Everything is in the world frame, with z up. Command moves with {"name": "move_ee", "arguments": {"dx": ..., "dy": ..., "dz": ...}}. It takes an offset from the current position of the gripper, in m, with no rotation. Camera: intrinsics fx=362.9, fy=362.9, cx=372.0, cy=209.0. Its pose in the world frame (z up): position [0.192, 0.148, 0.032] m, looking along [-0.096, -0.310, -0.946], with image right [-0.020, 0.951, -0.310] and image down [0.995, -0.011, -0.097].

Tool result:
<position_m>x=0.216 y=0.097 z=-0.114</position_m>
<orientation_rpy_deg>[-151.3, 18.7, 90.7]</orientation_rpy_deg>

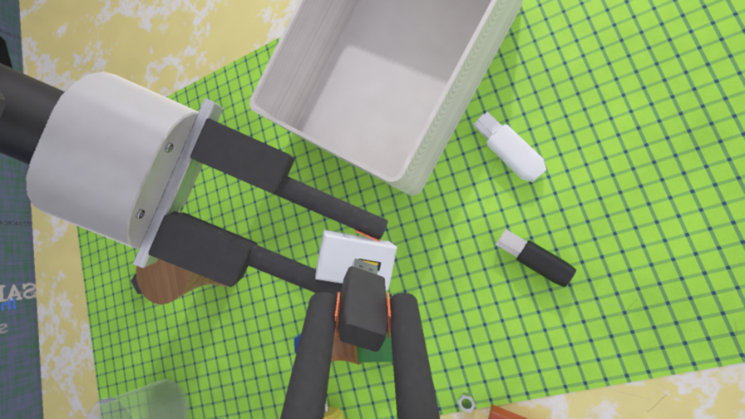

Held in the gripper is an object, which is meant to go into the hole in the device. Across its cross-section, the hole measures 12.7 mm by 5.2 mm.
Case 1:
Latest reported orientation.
[-151.3, 18.7, 90.7]

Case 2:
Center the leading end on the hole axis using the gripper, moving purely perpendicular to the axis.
{"name": "move_ee", "arguments": {"dx": 0.002, "dy": 0.004, "dz": -0.002}}

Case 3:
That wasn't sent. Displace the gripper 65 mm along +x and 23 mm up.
{"name": "move_ee", "arguments": {"dx": 0.065, "dy": 0.000, "dz": 0.023}}
